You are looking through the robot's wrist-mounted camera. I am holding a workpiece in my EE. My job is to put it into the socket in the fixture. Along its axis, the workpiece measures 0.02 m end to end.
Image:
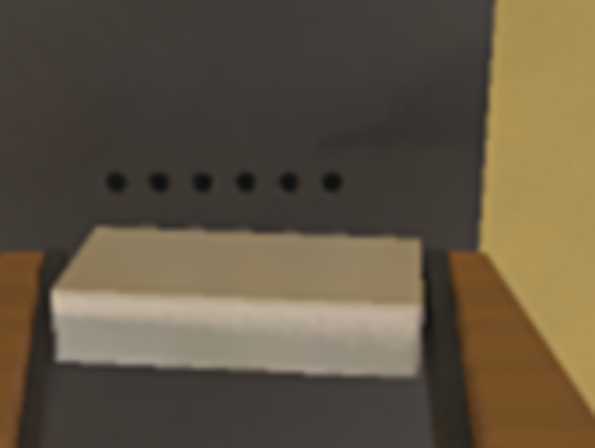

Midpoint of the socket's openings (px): [224, 183]
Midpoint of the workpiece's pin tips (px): [265, 235]
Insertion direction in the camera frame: [0.00, -0.36, 0.93]
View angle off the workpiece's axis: 18.2°
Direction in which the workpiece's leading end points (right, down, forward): [0.11, -0.28, 0.95]
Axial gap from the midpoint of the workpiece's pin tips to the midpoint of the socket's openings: 0.012 m
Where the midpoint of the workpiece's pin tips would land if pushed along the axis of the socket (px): [263, 180]

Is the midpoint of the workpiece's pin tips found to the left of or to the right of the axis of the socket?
Right

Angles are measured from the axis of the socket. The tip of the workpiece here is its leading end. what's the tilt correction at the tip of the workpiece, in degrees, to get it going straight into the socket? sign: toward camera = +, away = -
+4.6°

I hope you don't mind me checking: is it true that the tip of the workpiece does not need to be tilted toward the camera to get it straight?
No

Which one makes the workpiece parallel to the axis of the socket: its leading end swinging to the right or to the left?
Left

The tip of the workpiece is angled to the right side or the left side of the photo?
It is angled to the right side.
